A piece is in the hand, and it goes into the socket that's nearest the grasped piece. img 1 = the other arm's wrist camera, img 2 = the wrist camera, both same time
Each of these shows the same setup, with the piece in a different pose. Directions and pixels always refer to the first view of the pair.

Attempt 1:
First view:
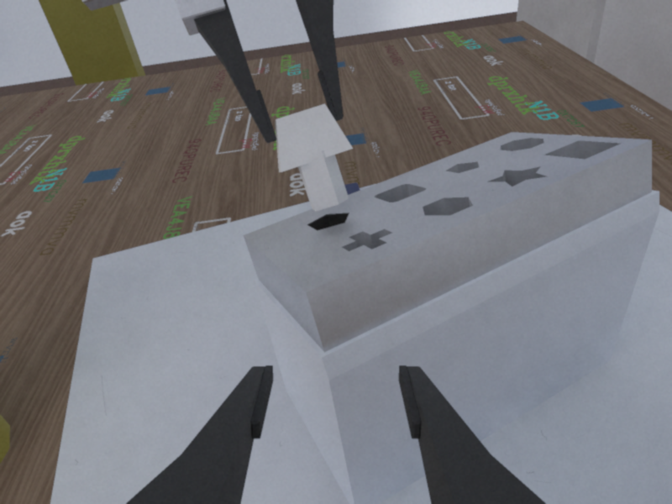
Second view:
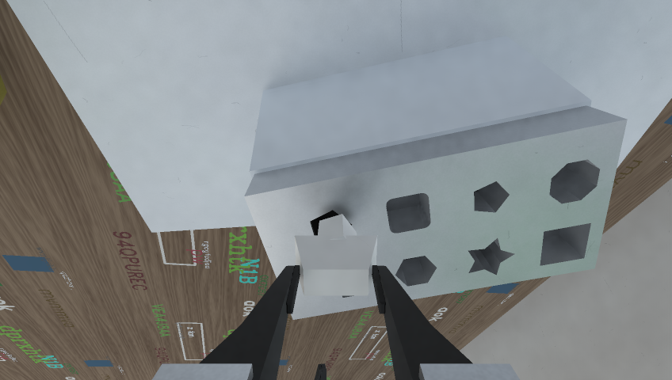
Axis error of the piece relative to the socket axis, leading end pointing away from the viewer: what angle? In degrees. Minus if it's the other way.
-11
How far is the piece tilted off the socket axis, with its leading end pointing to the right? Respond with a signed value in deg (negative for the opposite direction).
3
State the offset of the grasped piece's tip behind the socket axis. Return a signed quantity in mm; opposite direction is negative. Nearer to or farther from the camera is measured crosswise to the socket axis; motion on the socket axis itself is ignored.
3.1
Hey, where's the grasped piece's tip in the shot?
(329, 205)
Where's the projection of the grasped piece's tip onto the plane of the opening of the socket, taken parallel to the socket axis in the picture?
(332, 217)

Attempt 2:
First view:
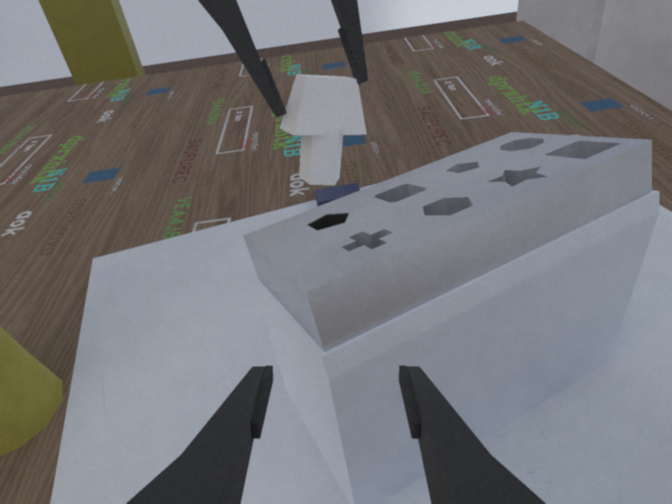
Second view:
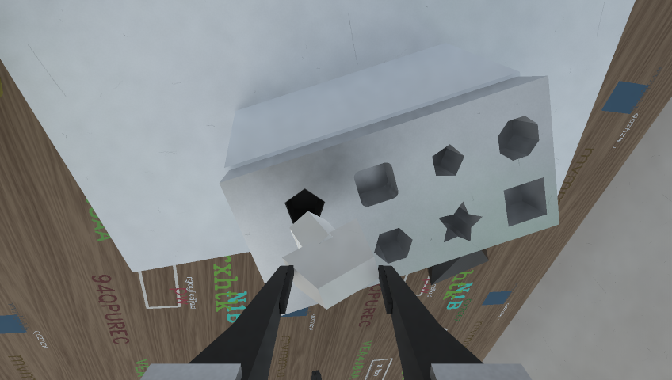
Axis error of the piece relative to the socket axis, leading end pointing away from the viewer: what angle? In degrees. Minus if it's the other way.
2
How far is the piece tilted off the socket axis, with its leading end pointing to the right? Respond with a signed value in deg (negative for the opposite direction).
-19
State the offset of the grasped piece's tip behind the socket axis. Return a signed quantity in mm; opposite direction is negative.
-2.3
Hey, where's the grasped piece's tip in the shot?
(320, 180)
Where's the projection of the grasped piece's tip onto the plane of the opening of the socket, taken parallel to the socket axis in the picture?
(331, 221)

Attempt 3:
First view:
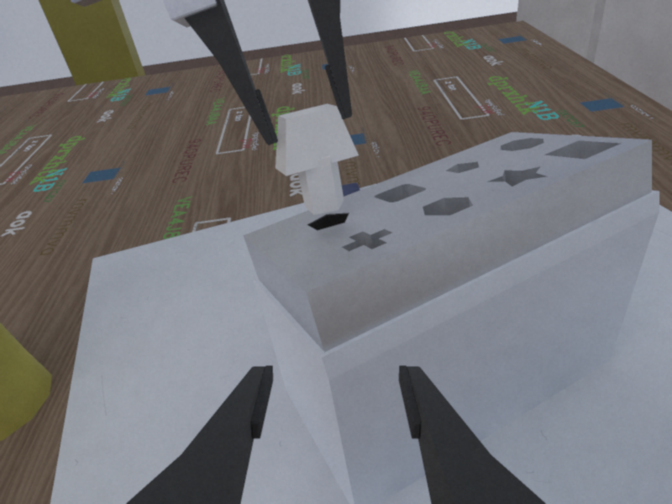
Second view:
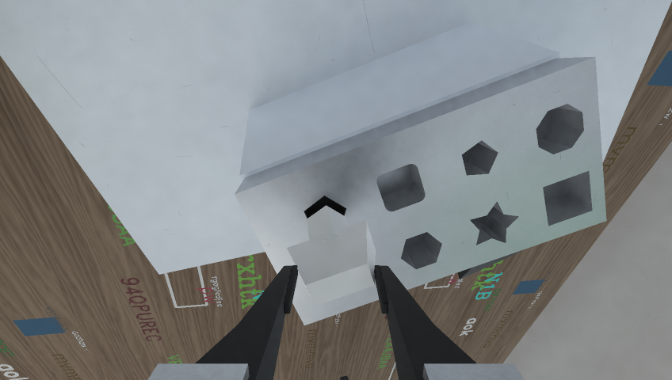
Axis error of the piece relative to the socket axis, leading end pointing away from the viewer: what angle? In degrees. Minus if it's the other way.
4
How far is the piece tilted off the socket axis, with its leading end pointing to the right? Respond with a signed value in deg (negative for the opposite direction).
-4
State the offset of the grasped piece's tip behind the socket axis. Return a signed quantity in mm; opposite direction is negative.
0.0
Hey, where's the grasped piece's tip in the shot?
(325, 206)
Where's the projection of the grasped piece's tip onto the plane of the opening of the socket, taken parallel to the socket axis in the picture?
(328, 220)

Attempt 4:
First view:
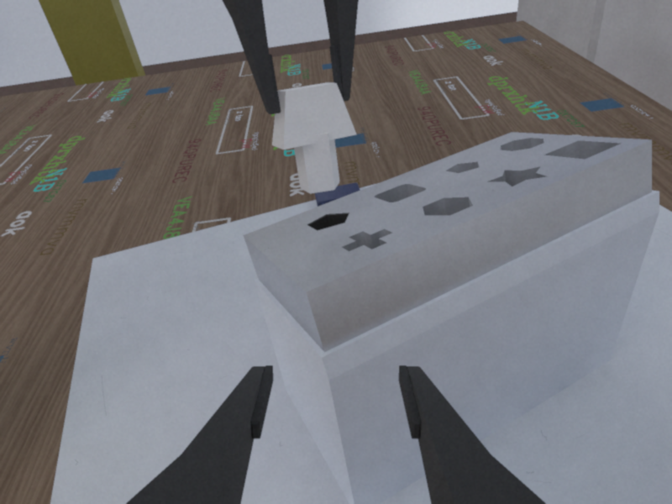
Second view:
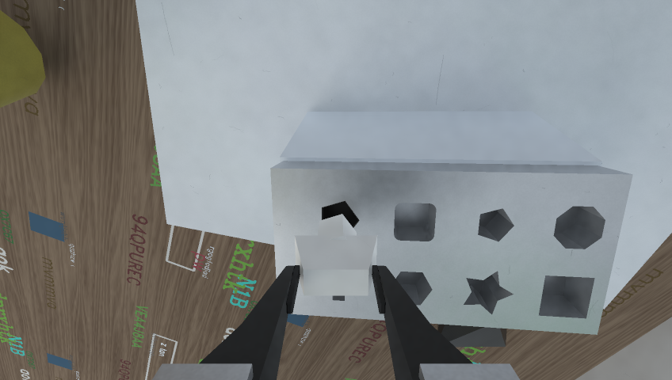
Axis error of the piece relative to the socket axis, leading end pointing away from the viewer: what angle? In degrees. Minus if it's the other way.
1
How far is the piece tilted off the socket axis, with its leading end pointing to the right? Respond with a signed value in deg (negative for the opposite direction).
-7
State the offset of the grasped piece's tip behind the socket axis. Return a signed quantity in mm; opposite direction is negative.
0.1
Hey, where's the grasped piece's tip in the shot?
(320, 187)
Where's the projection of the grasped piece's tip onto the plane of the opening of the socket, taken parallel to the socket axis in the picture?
(329, 220)
